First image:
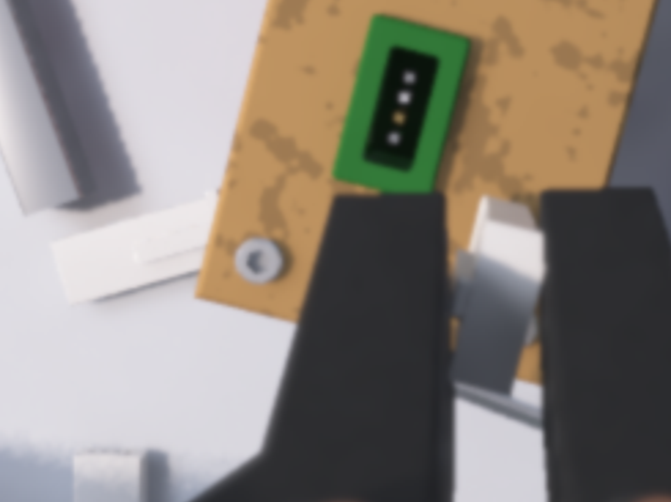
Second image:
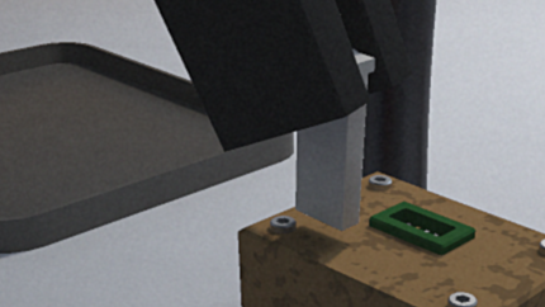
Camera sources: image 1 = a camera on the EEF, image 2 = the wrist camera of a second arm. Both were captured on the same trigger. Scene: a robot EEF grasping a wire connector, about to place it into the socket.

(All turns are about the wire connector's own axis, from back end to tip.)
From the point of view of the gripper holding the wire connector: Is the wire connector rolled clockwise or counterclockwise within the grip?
clockwise

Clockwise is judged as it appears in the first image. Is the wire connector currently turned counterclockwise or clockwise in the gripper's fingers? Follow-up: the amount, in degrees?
clockwise, 16°

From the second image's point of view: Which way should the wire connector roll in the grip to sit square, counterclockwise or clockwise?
counterclockwise

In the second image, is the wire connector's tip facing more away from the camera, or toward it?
away

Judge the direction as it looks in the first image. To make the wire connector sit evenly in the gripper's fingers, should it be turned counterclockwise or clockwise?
counterclockwise
